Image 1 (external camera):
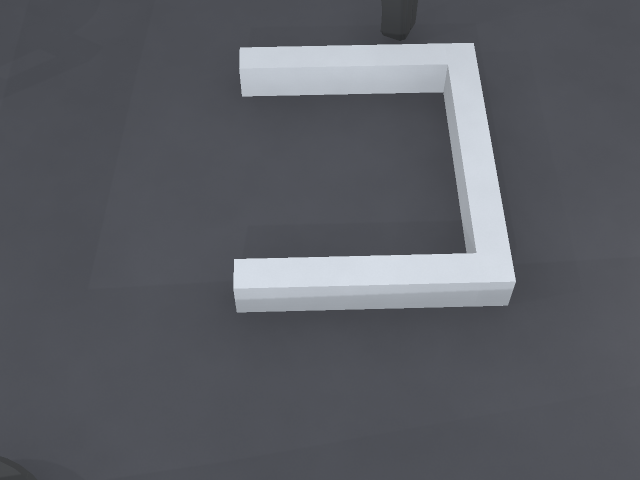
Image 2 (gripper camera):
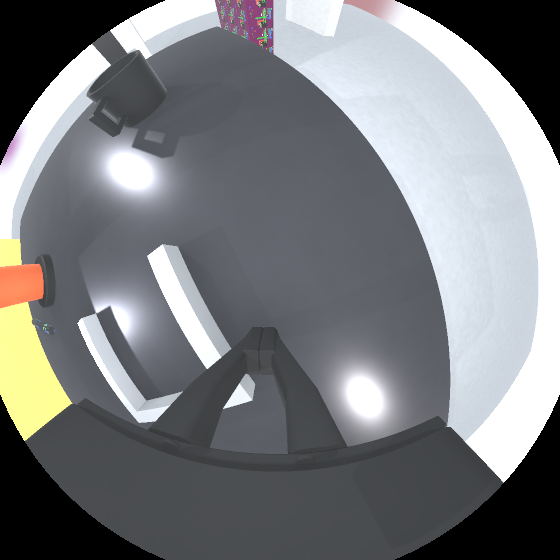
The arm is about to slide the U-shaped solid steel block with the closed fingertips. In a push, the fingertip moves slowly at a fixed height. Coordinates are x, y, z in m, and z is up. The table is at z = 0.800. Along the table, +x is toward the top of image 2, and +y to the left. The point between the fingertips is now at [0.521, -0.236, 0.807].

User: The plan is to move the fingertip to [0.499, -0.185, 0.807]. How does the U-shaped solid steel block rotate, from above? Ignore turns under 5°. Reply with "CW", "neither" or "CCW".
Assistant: neither
